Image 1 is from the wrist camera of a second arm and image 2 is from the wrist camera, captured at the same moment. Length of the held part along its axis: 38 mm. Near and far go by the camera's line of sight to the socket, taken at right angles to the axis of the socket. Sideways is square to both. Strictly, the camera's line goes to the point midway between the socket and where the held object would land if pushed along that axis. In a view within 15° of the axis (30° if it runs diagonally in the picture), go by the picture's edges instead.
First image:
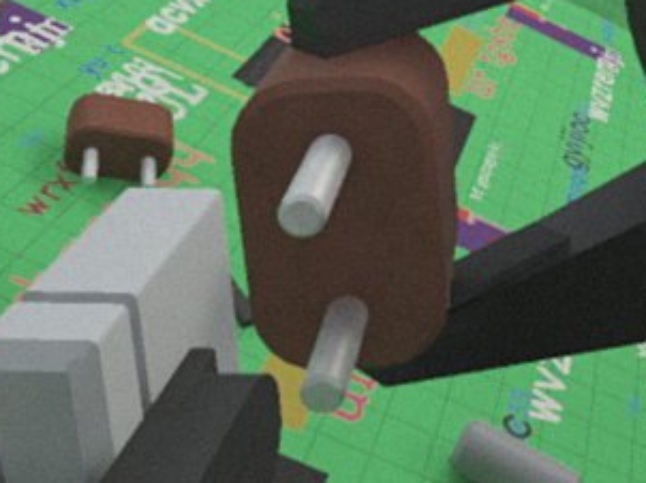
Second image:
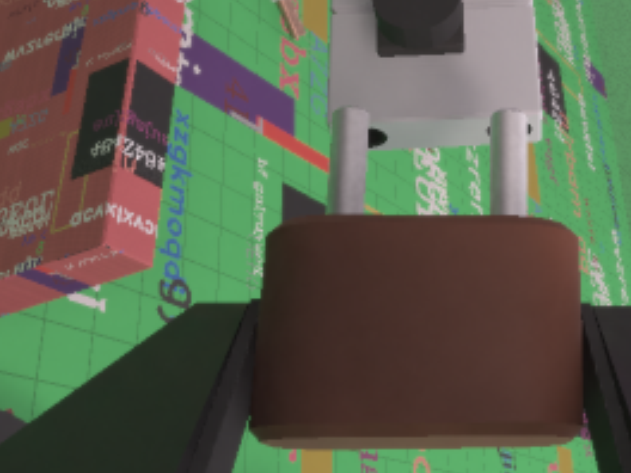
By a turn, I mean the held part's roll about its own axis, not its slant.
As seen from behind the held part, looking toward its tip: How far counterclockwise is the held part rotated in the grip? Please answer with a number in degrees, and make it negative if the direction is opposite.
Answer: 3
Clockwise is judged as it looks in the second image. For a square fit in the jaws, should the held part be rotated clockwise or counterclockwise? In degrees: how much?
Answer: Clockwise, 3°
